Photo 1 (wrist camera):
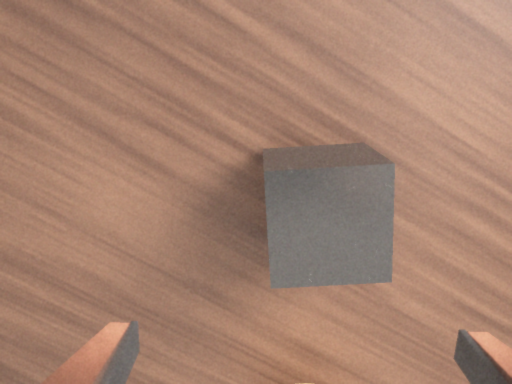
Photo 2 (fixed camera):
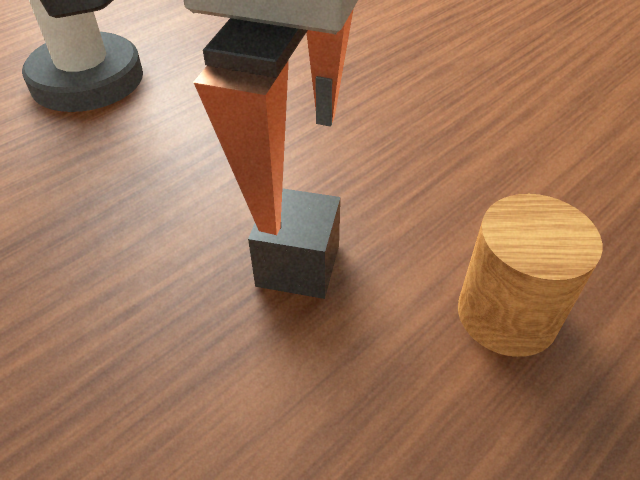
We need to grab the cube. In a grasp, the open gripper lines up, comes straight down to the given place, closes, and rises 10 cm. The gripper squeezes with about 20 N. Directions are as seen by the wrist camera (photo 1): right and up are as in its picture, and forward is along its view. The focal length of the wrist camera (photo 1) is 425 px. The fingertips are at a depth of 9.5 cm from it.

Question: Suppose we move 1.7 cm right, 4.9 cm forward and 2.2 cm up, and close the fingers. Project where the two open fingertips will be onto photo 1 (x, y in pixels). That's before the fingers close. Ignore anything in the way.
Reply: (230, 221) and (438, 226)

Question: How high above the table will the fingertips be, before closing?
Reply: 3.4 cm

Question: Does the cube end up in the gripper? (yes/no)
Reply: yes
